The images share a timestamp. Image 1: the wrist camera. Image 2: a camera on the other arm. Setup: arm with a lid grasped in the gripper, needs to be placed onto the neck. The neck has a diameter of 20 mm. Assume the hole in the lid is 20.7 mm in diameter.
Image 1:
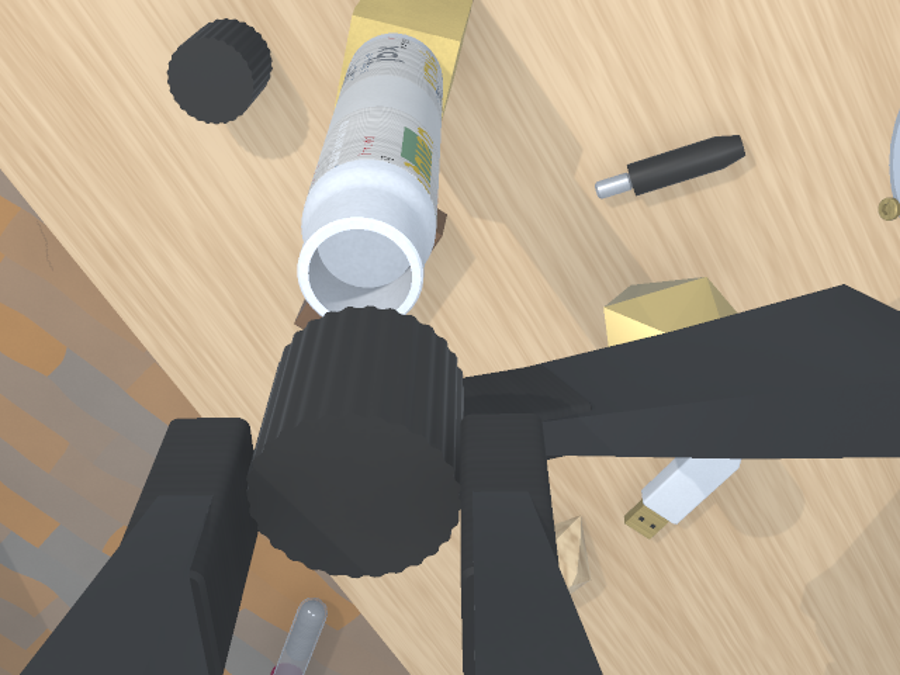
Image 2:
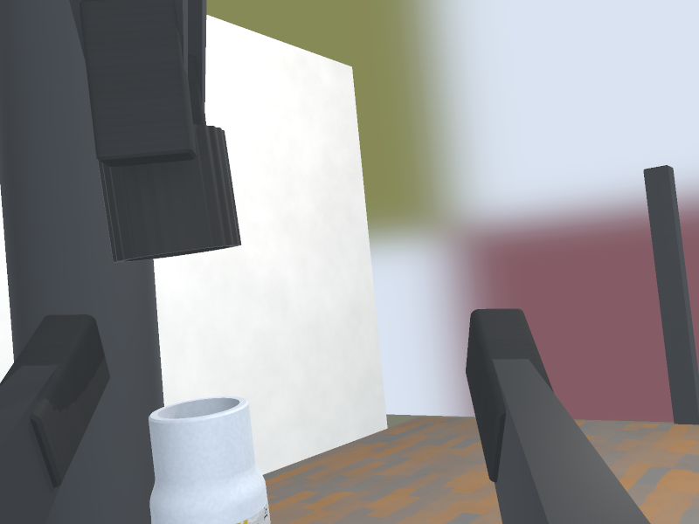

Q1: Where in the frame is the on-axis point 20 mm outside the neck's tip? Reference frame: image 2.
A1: (188, 310)
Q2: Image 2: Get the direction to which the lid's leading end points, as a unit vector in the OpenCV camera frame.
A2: [0.15, 0.99, 0.01]
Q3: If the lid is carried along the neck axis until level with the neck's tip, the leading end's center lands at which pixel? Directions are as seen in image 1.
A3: (385, 276)
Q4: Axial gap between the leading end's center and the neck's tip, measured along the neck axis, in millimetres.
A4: 31.5 mm
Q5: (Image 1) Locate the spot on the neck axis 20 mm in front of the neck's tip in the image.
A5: (348, 340)
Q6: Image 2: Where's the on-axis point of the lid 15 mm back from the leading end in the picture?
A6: (167, 178)
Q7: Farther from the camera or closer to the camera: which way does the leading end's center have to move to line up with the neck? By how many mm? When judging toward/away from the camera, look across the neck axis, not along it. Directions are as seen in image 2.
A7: farther, 3.9 mm
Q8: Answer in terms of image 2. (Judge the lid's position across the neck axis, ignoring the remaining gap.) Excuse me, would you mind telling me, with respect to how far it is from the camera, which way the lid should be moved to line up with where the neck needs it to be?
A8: Farther from the camera
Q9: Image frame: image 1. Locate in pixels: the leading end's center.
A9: (370, 385)
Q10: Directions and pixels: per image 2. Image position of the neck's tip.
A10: (199, 407)
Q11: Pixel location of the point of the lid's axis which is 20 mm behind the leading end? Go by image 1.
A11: (356, 484)
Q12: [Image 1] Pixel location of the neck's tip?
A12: (360, 276)
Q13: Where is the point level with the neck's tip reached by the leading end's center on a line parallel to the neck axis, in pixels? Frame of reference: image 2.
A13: (196, 412)
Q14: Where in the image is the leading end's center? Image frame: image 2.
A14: (178, 253)
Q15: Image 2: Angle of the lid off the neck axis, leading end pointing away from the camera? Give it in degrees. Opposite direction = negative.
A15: -1
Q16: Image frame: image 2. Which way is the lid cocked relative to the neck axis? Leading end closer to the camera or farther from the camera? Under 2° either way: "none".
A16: none
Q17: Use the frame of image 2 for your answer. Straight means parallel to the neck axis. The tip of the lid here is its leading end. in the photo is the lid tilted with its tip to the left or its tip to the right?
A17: right
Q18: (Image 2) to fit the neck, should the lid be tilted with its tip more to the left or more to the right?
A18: left
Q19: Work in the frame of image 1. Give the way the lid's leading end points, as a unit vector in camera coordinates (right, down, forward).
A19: [0.01, -0.54, 0.84]
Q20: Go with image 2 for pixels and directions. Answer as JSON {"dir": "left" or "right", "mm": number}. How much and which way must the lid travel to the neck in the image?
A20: {"dir": "right", "mm": 0.6}
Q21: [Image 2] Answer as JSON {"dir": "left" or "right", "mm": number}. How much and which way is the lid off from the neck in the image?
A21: {"dir": "left", "mm": 0.6}
